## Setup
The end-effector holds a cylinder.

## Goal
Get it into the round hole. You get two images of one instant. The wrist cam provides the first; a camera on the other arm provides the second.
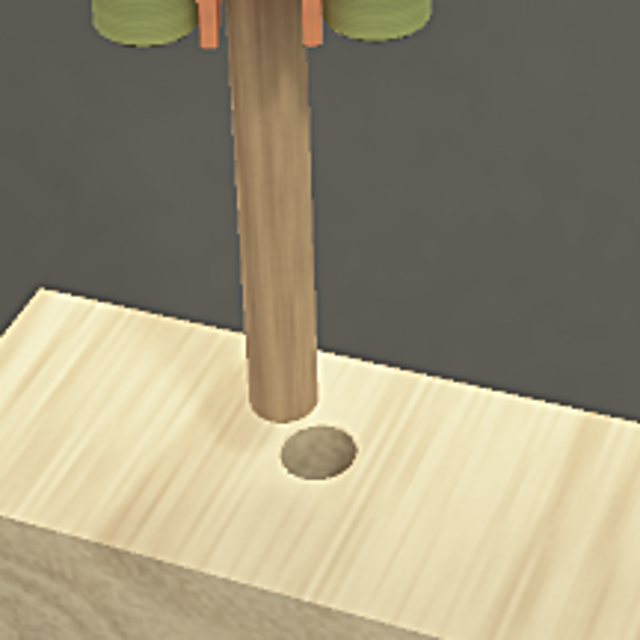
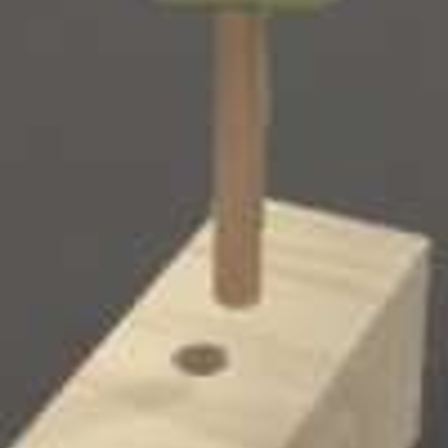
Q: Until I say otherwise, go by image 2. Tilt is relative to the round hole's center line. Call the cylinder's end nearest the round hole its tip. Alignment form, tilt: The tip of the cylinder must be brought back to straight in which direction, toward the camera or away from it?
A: The tip must be brought back 3.7° away from the camera.

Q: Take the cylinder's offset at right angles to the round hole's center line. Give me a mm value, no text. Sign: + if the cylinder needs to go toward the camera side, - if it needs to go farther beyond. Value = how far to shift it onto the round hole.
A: -2

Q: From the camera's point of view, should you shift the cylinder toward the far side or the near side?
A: The far side

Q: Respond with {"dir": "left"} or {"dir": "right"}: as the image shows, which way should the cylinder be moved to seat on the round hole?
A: {"dir": "left"}
